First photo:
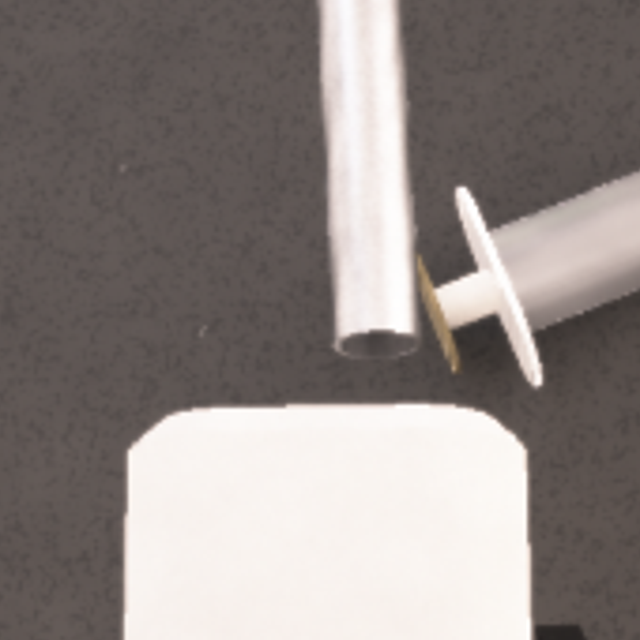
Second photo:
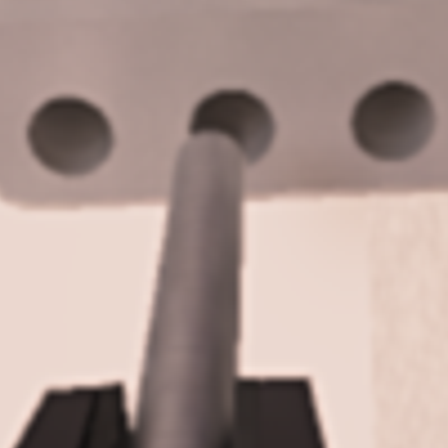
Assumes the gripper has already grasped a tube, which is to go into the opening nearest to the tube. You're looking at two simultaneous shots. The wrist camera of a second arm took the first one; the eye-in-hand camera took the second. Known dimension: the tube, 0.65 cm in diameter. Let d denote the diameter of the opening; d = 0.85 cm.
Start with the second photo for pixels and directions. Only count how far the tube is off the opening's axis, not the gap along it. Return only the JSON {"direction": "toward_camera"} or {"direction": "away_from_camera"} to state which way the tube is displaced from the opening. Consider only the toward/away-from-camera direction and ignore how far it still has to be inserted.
{"direction": "toward_camera"}
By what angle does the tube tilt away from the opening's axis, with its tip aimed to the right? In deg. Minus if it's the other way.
0
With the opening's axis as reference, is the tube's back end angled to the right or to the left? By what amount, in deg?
0°
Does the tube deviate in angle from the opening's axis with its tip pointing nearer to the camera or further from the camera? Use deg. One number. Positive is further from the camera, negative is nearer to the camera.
3
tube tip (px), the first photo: (378, 344)
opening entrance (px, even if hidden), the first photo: (394, 497)
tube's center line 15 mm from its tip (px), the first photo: (367, 154)
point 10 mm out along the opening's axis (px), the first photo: (392, 367)
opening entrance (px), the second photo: (232, 129)
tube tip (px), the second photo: (210, 166)
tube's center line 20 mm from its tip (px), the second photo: (201, 257)
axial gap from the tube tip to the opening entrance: 11.2 mm
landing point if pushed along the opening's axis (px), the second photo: (214, 121)
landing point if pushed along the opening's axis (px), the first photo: (379, 493)
